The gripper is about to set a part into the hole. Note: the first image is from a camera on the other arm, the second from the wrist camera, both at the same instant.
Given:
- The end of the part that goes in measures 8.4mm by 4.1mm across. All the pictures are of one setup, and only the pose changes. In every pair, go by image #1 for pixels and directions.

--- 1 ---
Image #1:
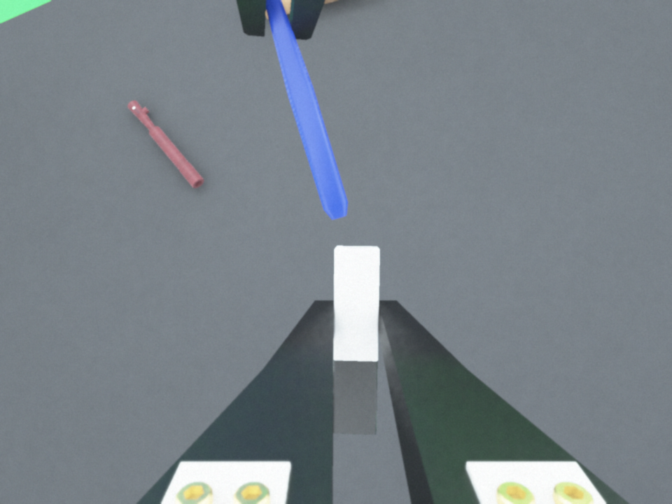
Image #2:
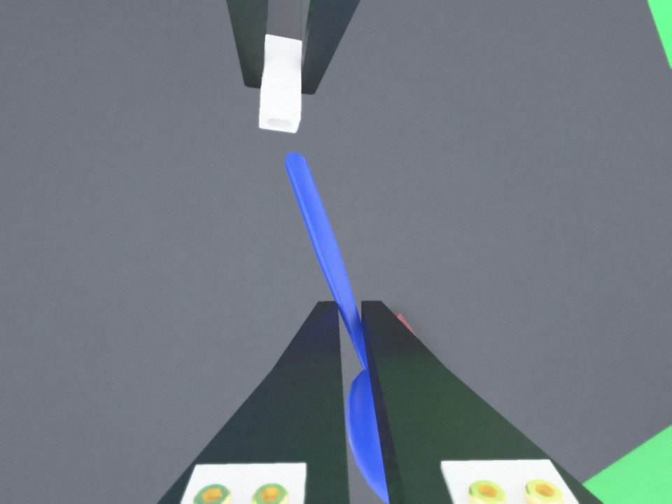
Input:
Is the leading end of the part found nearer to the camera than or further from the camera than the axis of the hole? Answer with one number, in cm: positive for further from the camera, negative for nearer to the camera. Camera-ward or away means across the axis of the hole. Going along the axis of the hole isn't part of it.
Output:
0.53
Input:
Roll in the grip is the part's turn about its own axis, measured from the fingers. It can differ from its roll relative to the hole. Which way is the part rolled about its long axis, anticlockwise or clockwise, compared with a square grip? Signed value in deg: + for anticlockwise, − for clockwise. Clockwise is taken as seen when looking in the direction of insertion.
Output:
-16
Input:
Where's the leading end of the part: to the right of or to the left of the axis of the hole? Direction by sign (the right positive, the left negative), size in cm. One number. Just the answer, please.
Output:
-0.59
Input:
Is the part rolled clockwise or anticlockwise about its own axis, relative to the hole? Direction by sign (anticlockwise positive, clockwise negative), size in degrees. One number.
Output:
-2
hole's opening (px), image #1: (357, 247)
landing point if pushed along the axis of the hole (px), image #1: (339, 246)

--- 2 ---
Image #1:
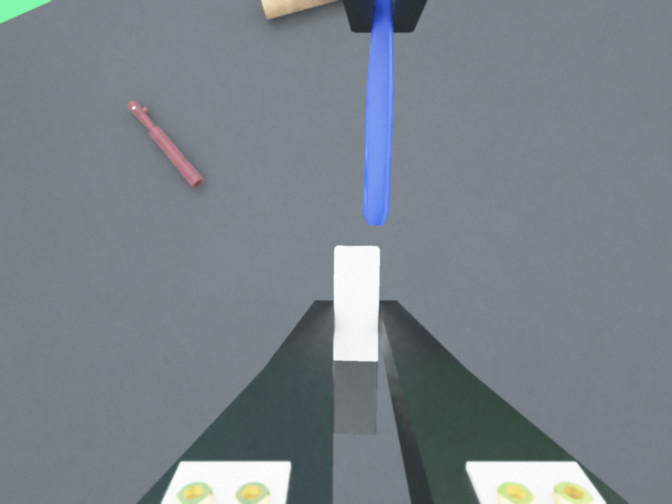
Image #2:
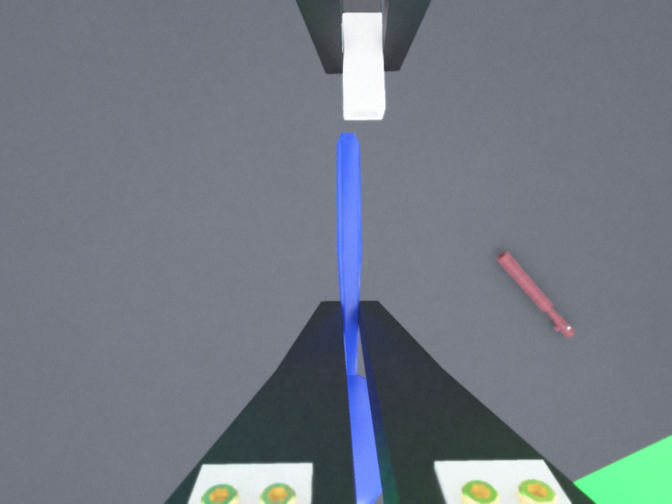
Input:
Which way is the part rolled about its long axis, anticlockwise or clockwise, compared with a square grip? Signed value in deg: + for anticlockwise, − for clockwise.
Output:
-12
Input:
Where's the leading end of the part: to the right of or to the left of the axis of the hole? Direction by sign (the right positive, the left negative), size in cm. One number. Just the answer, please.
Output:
0.59
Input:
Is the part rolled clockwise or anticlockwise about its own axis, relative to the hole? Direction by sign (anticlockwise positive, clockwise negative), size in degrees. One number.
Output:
-12
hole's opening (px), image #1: (357, 247)
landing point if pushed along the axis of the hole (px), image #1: (375, 247)
